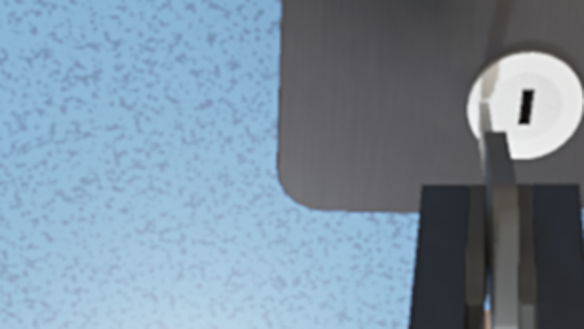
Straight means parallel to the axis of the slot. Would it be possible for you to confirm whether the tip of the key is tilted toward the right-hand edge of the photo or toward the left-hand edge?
It is tilted toward the right-hand edge.
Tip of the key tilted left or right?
Right
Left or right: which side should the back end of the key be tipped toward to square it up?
Right
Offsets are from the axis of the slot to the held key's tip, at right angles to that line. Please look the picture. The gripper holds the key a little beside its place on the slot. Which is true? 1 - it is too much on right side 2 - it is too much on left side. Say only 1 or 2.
2
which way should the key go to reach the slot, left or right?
right
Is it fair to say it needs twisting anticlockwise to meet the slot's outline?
No
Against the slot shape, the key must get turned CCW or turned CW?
CW
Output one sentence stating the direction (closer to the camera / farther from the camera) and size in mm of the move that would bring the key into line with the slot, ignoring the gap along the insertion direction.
Move it 2.6 mm farther from the camera.
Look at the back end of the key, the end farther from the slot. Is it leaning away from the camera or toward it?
Toward it
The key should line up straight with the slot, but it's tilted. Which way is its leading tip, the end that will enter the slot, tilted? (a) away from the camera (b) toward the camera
a
